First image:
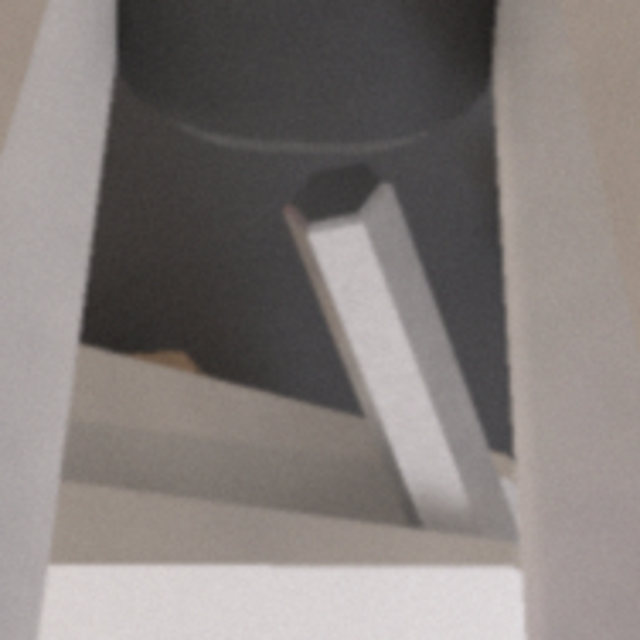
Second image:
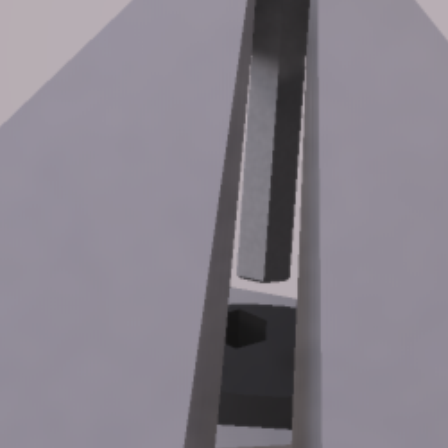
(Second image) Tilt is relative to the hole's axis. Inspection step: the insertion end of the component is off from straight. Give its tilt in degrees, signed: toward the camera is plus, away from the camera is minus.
19.3°
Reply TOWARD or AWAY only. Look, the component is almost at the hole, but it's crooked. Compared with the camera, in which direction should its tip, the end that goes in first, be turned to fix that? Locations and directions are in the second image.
AWAY
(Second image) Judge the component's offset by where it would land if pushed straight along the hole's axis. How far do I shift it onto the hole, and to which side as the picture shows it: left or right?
2.4 mm to the left
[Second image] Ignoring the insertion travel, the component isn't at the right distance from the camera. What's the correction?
Move it farther from the camera.
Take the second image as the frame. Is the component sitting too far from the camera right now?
No
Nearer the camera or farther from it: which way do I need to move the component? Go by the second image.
Farther from it.
